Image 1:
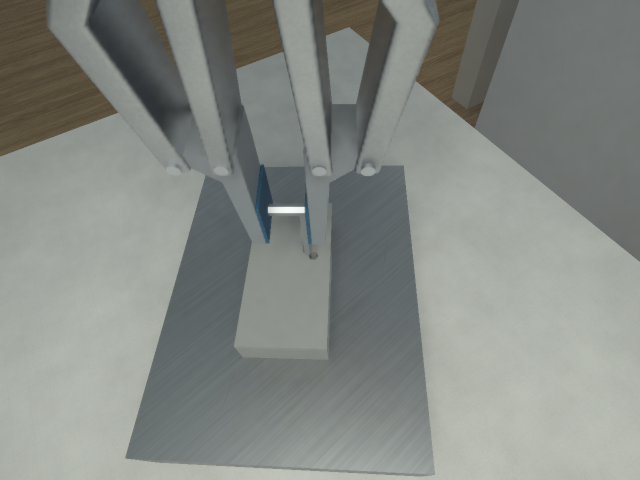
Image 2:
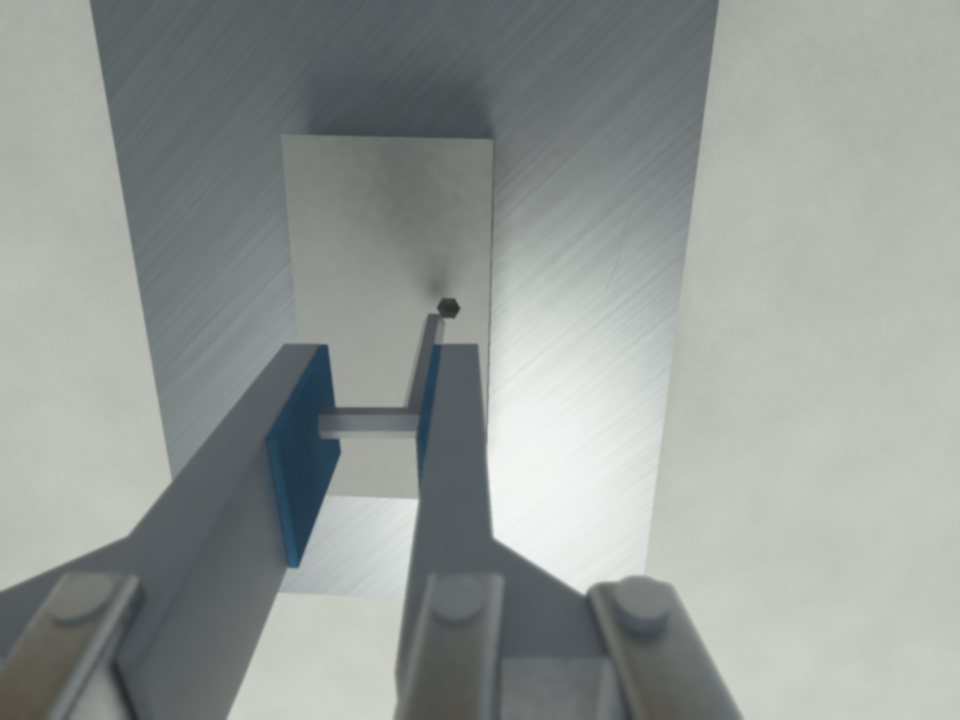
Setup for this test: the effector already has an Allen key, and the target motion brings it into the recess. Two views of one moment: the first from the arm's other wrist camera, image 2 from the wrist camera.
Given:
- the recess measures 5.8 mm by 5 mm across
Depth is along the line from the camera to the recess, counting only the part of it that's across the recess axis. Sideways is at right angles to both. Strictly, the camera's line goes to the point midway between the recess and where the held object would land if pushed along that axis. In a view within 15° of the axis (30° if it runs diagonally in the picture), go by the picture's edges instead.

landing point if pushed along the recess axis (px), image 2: [437, 313]
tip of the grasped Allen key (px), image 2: [434, 322]
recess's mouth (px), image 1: [313, 255]

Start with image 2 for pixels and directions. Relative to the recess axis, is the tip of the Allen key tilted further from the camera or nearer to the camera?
nearer

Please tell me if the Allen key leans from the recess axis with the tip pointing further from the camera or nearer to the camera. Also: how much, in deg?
nearer, 5 degrees

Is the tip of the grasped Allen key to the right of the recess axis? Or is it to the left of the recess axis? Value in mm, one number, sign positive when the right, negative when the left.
-2

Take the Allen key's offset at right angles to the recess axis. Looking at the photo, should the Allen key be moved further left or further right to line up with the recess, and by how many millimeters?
Further right, 2 mm
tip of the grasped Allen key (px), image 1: [307, 251]

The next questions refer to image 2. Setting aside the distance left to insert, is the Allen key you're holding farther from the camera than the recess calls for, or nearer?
Farther

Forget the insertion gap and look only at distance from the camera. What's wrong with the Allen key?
Too far from the camera.
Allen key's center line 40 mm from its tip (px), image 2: [416, 414]
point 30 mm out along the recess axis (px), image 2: [432, 350]
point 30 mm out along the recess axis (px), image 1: [308, 224]
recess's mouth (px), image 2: [448, 308]

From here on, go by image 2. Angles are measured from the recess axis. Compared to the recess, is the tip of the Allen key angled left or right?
Left.
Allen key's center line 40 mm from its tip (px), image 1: [302, 213]
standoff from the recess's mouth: 7 mm
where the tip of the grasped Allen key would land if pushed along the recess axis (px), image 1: [308, 257]

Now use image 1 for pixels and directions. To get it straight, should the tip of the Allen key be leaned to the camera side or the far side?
Lean it 6° to the camera side.

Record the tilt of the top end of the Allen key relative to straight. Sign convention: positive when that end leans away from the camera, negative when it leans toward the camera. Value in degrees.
-6°
